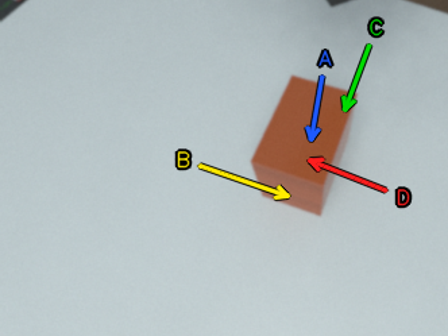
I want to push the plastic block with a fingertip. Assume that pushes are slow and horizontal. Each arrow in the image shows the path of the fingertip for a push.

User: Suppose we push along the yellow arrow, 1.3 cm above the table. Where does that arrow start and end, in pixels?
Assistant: From (200, 165) to (287, 196)

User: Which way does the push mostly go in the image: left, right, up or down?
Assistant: right

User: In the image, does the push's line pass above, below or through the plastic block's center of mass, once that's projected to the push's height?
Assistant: Below it

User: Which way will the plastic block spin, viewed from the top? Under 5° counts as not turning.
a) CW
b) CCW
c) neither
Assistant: b
